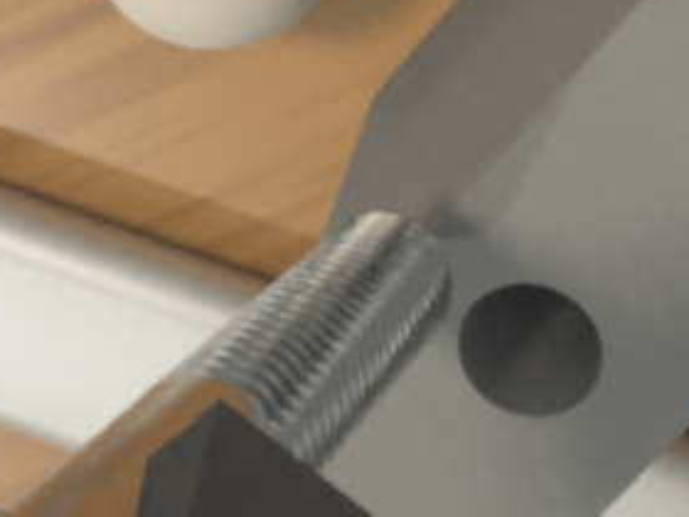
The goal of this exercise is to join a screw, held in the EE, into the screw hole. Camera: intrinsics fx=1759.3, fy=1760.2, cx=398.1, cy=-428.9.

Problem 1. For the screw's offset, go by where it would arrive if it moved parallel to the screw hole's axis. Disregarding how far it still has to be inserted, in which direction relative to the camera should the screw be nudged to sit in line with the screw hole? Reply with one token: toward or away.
away

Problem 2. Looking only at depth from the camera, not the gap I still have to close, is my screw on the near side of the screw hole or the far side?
It's on the near side.

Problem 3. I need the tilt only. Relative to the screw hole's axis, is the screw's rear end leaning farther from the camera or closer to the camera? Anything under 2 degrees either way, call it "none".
closer

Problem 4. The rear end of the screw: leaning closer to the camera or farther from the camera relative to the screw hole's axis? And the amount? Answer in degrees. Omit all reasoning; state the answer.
closer, 12 degrees

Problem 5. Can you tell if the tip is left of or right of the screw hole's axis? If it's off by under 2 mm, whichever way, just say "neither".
left

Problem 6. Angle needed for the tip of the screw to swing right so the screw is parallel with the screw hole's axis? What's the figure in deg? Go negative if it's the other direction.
-11

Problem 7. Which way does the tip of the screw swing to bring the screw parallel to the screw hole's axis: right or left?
left

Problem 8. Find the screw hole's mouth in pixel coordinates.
(529, 350)

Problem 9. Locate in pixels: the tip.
(389, 278)

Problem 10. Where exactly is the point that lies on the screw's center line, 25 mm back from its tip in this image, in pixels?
(264, 404)

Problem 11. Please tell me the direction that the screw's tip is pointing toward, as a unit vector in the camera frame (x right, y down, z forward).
[0.29, 0.09, 0.95]

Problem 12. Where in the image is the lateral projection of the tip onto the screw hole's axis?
(524, 394)

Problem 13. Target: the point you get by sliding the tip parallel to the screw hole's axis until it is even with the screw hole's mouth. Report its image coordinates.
(400, 239)
